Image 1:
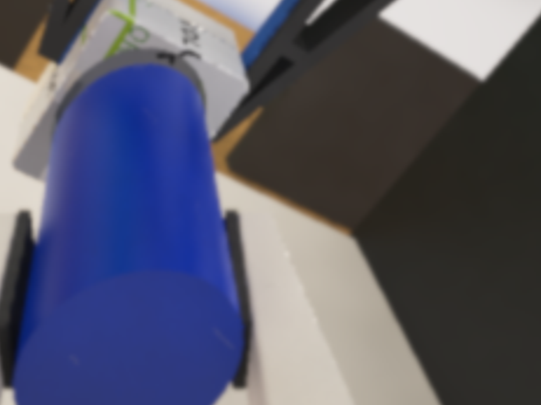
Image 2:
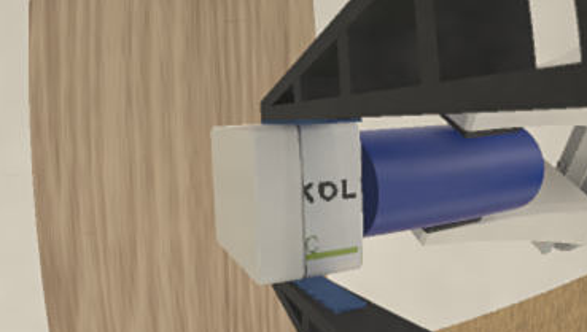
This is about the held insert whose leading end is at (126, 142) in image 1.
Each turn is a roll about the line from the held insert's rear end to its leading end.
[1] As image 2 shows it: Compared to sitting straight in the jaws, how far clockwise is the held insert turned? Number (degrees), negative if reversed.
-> -31.3
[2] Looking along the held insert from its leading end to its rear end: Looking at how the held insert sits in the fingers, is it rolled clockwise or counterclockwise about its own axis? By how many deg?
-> 31.3° counterclockwise
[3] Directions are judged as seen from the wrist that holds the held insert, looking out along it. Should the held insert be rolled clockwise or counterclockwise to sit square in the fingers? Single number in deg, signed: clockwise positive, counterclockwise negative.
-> -31.3
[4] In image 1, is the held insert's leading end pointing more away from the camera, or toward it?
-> Away
